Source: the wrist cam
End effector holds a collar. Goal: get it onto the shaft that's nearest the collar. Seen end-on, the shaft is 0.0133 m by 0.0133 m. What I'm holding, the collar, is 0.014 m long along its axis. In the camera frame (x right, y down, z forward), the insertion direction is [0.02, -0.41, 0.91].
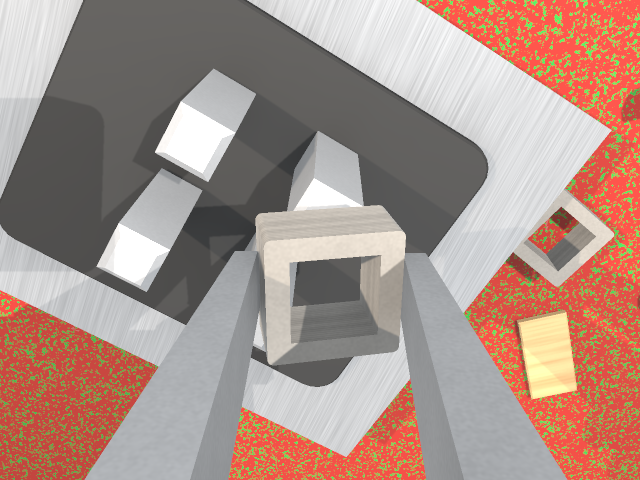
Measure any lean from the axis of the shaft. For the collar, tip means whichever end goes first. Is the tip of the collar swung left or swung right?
It's swung left.
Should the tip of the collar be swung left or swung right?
It should be swung right.
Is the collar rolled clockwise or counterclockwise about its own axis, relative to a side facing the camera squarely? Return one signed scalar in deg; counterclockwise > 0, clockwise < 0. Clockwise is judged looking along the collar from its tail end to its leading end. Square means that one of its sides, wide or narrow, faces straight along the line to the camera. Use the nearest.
-22
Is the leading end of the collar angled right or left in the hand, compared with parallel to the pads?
Left
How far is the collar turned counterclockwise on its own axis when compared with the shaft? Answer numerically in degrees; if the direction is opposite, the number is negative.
31
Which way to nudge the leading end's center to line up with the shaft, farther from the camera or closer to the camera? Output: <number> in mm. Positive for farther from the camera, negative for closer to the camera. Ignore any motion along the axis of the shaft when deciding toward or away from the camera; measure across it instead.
-3.6
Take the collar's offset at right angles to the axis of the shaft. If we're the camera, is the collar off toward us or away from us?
away from us
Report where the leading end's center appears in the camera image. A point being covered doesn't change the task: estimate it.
(320, 267)
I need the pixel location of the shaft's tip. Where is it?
(323, 219)
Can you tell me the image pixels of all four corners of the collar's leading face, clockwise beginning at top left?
(255, 213), (384, 204), (379, 316), (259, 328)
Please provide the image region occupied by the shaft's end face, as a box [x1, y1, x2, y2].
[295, 192, 352, 244]
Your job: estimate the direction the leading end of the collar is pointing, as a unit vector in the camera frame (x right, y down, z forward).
[-0.20, -0.40, 0.90]
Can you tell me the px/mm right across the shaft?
4.4
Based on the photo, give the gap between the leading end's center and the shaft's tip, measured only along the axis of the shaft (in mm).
17.4 mm
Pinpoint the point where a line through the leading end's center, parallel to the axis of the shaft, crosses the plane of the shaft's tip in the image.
(322, 233)
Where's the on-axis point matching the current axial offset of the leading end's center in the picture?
(322, 251)
